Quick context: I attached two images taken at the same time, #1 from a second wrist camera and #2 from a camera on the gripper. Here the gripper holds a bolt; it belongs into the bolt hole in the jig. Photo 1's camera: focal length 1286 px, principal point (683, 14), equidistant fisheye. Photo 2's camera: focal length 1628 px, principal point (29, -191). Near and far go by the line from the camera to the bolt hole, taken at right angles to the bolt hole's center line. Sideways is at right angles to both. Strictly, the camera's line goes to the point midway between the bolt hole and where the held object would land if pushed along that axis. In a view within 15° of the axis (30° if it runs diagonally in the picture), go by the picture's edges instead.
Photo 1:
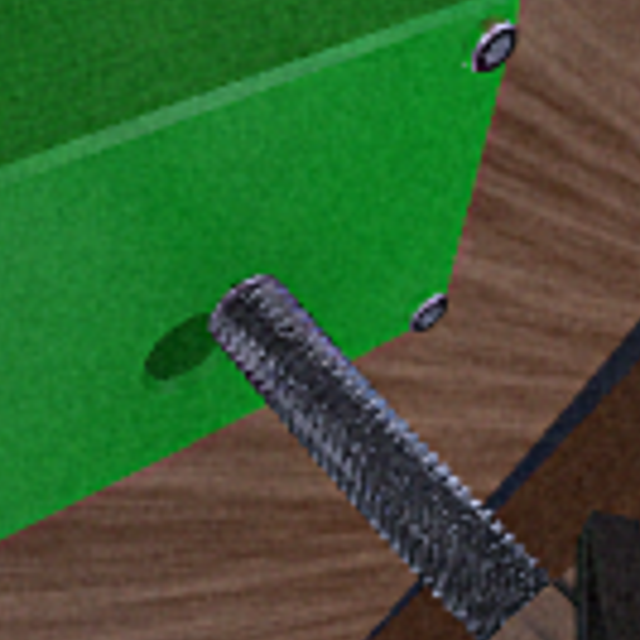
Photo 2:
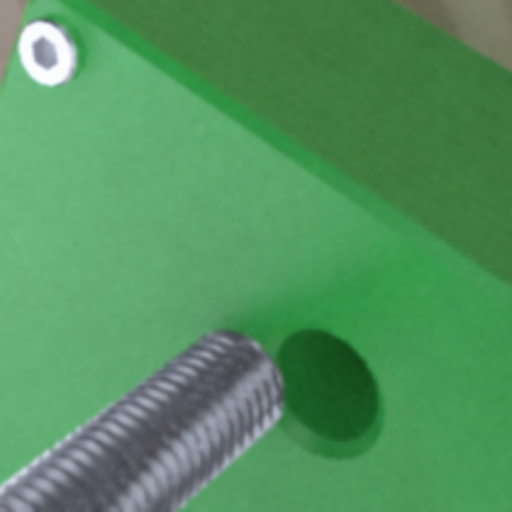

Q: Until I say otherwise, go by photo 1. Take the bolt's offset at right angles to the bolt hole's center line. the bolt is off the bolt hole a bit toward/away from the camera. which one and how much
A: toward, 1.1 mm
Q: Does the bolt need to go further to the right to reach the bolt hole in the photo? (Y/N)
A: N
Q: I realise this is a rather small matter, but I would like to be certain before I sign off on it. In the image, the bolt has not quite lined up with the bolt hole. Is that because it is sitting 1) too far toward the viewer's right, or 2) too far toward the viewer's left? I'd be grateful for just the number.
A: 1
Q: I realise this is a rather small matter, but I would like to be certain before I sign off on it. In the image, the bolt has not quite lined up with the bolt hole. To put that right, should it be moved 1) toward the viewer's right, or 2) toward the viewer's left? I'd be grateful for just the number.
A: 2
